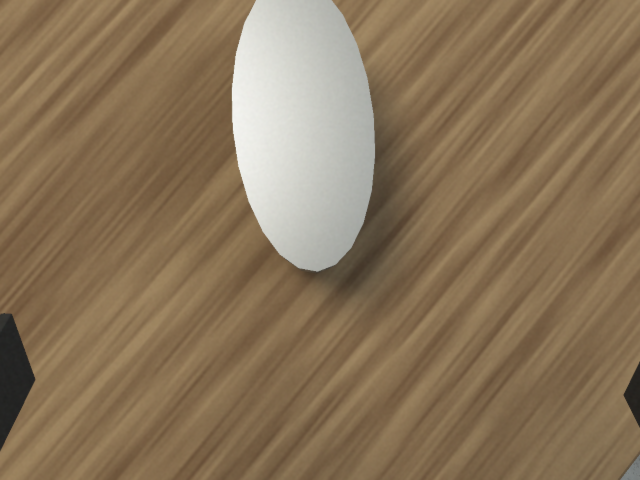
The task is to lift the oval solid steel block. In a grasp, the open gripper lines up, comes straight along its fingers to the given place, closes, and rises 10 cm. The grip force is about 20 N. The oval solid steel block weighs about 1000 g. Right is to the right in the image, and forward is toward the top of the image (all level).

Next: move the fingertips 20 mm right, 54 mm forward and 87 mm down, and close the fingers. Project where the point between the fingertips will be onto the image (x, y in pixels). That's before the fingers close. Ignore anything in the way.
[386, 152]

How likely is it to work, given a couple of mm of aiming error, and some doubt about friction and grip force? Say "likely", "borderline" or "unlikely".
likely

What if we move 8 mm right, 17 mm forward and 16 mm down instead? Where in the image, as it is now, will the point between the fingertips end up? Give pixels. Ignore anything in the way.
[370, 259]

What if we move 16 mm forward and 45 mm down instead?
[326, 270]

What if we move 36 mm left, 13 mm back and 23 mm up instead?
[70, 472]

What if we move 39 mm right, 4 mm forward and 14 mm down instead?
[526, 326]
